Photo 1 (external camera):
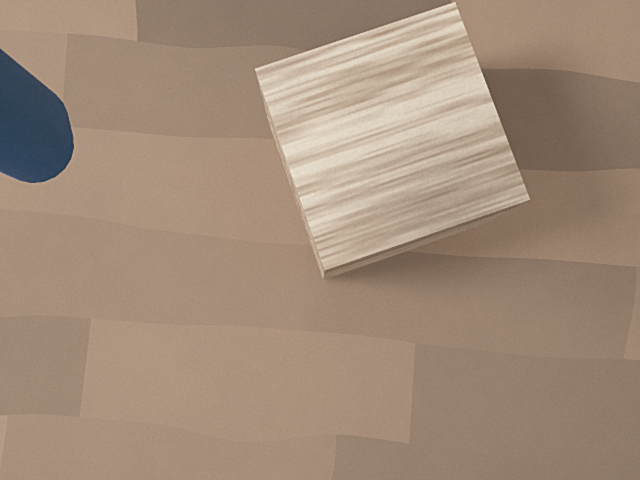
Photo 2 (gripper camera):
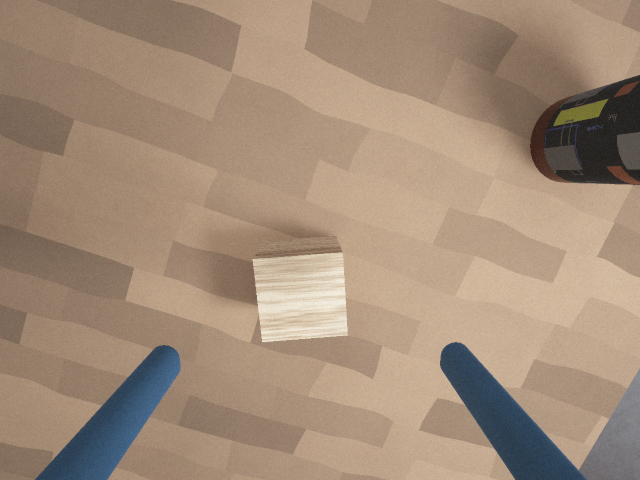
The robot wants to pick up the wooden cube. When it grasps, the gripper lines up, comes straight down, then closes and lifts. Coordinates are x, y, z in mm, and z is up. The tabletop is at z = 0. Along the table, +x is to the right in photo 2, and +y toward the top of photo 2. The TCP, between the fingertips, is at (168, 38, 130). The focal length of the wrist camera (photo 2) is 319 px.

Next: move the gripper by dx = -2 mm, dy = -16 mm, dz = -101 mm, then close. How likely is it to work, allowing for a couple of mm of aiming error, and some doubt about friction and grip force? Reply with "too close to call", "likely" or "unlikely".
likely

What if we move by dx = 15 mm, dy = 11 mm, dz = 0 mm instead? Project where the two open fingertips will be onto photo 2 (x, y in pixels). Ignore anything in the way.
(216, 334) and (476, 331)

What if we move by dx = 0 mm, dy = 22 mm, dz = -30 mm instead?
(201, 285) and (419, 284)
